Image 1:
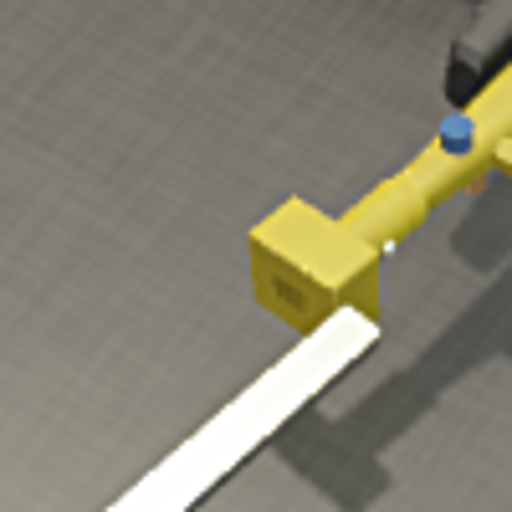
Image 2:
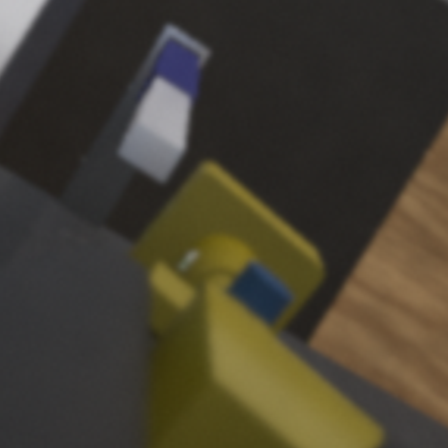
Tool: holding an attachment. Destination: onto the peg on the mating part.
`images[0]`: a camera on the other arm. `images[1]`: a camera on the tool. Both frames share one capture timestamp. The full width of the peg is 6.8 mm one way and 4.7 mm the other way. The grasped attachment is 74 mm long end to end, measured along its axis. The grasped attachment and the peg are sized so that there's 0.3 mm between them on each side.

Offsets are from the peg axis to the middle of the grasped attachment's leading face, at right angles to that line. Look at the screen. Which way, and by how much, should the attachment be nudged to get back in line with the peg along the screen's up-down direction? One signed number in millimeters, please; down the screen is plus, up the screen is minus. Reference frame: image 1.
+11 mm

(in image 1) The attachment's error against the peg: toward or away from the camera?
Away

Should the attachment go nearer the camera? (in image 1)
Yes
